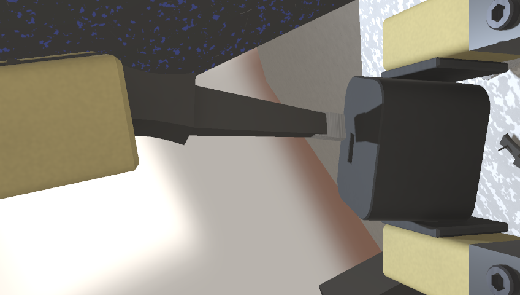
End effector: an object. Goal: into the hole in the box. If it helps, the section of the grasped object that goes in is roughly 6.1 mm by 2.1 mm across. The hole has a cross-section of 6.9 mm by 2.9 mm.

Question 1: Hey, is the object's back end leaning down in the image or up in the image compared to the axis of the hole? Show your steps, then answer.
Tip at (343, 127)
30 mm back along its center line: (219, 113)
If it were straight, that would be at (215, 121)
The difference has a component of 7.7 px up in the image
At about 4.53 px/mm, that's 7.7 / 4.53 = 1.7 mm
Its back end leans asin(1.7 / 30) = 3° that way, so its tip points down in the image
Answer: Up

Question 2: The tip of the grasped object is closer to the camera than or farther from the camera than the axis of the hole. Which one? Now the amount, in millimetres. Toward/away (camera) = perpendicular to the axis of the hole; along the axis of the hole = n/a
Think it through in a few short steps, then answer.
Tip at (343, 127), hole at (350, 148)
Gap along the axis ≈ 2.7 mm
Pushed straight in, it lands at (354, 128)
Its miss has a component of 2.4 px closer to the camera
Scale that way ≈ 1.42 px/mm
Offset = 2.4 / 1.42 = 1.7 mm
Answer: Closer, 1.7 mm

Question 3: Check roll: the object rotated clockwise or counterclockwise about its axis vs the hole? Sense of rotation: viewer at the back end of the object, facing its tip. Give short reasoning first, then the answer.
Across its tip, its midline runs from (342, 115) to (344, 139)
Matched to the hole, that would run from (345, 114) to (340, 140)
So it's rolled about 30° counterclockwise
Answer: Counterclockwise

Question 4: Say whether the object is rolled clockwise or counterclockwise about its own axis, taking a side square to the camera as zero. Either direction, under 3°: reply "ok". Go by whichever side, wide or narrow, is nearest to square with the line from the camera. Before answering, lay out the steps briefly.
Across its tip, its midline runs from (342, 115) to (344, 139)
Square to the camera, that would run from (344, 114) to (341, 140)
So it's rolled about 23° counterclockwise
Answer: Counterclockwise

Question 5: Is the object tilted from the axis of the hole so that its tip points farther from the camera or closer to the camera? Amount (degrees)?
Farther, 10°

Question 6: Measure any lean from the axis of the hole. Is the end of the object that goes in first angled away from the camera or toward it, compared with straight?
away

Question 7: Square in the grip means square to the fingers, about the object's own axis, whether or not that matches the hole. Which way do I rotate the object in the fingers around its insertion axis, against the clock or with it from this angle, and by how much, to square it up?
With the clock, 29°

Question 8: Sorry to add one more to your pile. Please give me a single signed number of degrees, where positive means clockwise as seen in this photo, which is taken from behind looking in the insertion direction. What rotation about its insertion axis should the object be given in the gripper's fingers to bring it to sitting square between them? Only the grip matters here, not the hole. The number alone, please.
29
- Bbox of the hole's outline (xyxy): [347, 133, 354, 163]
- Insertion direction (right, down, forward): [0.99, 0.04, 0.14]
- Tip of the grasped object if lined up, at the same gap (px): (340, 147)
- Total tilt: 10°
